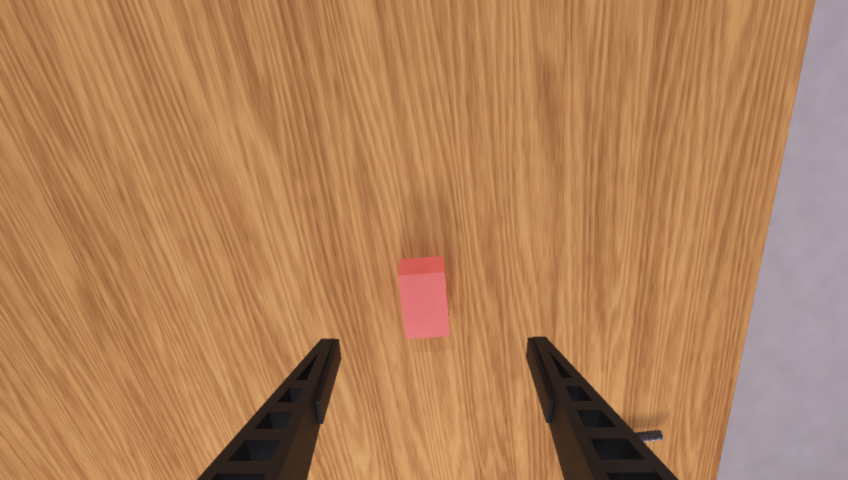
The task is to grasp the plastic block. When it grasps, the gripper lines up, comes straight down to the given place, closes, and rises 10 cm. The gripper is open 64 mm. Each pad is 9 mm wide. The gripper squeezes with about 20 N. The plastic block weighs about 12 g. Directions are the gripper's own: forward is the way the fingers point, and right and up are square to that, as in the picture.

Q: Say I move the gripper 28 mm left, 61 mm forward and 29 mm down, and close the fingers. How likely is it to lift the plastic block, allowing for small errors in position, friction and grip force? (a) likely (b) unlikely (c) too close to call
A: b
